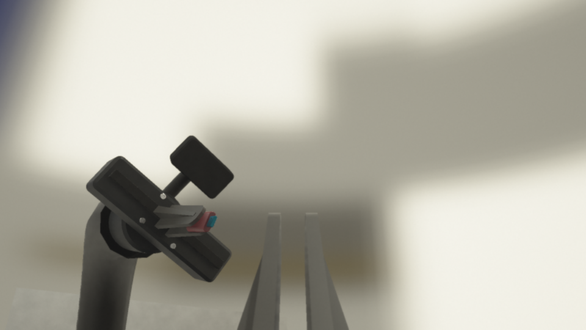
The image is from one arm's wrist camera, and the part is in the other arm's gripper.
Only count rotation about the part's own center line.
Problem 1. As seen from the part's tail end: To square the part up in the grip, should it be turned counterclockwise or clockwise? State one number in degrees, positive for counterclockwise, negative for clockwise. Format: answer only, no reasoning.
15
